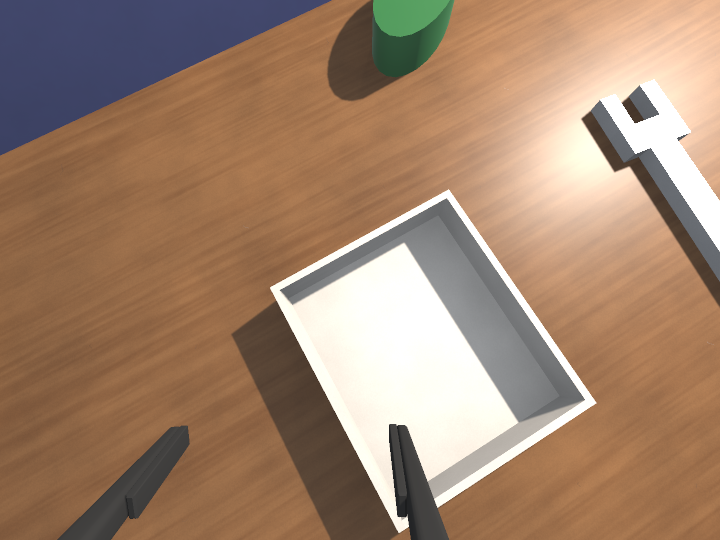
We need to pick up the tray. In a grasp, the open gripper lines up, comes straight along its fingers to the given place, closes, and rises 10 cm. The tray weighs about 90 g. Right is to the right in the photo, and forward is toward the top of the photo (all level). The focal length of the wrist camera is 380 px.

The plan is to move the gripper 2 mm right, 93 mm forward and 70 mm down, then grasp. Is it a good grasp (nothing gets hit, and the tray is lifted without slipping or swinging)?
No.

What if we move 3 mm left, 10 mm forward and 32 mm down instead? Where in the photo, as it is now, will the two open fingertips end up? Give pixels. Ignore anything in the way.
(219, 393) and (375, 391)

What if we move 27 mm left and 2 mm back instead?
(104, 441) and (304, 440)

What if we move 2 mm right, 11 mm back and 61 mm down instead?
(248, 437) and (384, 436)
